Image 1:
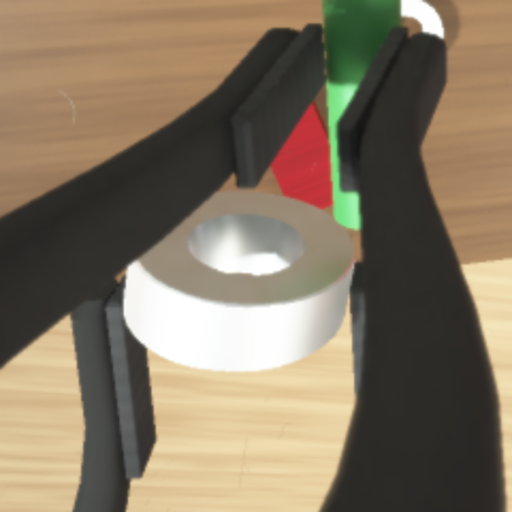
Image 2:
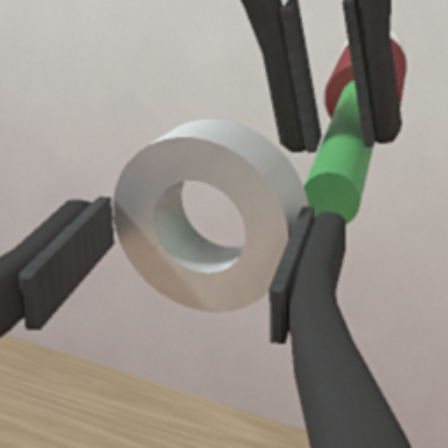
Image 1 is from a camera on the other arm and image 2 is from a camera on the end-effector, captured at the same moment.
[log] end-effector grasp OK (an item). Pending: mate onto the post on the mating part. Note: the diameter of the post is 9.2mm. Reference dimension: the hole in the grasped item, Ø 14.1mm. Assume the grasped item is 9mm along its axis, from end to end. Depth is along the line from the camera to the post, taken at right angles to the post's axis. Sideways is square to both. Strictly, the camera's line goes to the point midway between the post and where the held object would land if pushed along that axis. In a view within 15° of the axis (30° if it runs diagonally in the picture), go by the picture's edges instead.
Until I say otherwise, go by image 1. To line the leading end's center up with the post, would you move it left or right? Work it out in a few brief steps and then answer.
Leading end at [247, 242], post at [371, 211]
Gap along the axis ≈ 3.5 mm
Pushed straight on, it lands at [245, 217]
Its miss has a component of 126.9 px left
Scale that way ≈ 8.34 px/mm
Offset = 126.9 / 8.34 = 15.2 mm
Final answer: right
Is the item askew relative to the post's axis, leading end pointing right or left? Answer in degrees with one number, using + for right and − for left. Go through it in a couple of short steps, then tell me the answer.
Leading end at [247, 242]
10 mm back along its center line: [237, 311]
If it were straight, that would be at [253, 313]
The difference has a component of 16.1 px left
At about 8.34 px/mm, that's 16.1 / 8.34 = 1.9 mm
Its back end leans asin(1.9 / 10) = 11° that way, so its leading end points right
Final answer: 11
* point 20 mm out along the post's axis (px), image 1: [378, 350]
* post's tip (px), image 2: [330, 200]
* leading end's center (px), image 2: [225, 204]
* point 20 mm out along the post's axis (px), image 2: [312, 256]
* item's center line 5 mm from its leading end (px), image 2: [210, 217]
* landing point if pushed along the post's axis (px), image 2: [230, 196]
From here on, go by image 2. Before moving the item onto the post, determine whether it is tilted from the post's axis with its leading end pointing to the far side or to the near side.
near side
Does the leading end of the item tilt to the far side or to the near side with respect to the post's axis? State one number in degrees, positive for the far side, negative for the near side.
-6
